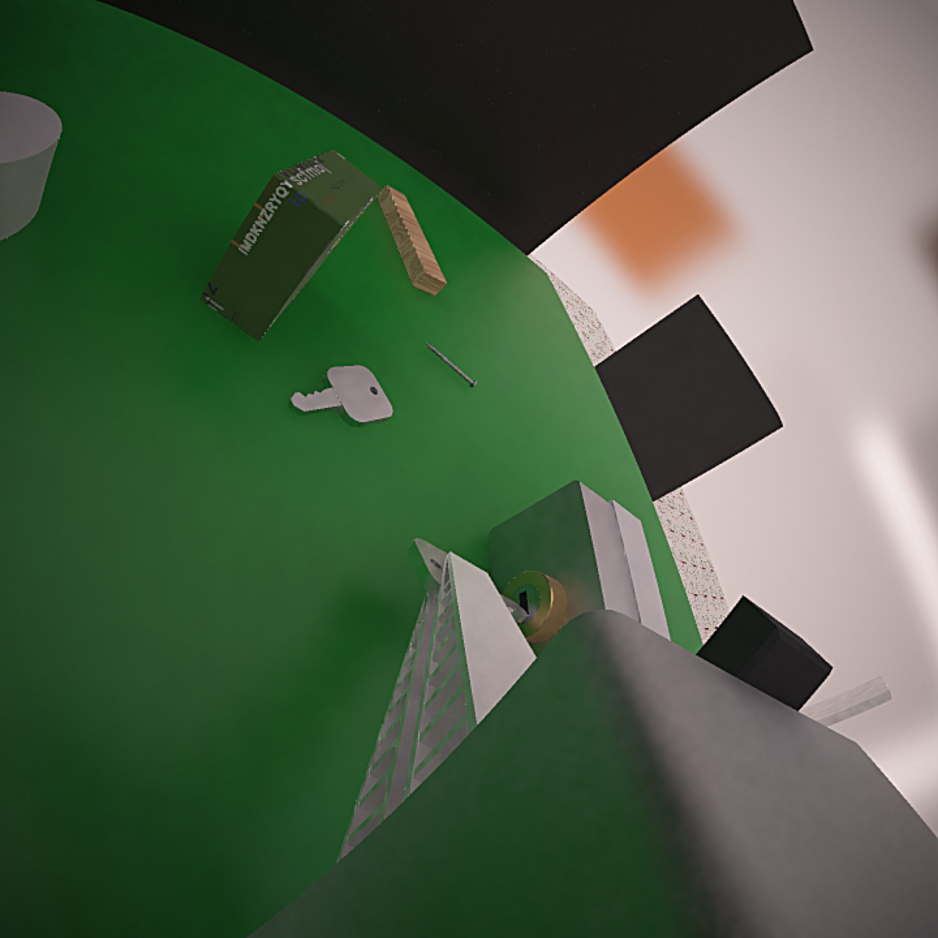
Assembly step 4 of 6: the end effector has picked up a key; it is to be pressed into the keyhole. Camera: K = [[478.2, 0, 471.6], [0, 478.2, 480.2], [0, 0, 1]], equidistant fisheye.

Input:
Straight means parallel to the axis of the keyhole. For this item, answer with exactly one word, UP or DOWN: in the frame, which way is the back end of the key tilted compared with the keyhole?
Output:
UP
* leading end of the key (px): [524, 616]
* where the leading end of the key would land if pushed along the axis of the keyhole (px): [524, 616]
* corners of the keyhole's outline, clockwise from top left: [519, 593], [526, 590], [528, 614], [521, 617]
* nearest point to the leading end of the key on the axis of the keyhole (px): [523, 603]
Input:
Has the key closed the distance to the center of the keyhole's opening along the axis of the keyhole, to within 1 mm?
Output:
yes
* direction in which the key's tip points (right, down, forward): [0.69, 0.49, 0.54]
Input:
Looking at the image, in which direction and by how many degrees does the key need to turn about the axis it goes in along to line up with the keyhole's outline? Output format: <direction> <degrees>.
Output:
clockwise 30
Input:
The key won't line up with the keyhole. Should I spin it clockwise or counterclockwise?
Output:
Spin it 30° clockwise.
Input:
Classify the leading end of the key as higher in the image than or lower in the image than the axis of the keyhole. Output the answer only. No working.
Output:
lower
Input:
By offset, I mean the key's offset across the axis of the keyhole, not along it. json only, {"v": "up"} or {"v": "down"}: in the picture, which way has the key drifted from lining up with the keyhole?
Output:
{"v": "down"}
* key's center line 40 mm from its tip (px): [434, 570]
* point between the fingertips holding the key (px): [459, 576]
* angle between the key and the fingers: 67°
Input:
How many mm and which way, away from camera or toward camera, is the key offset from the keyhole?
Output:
2.4 mm toward the camera.
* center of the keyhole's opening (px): [523, 603]
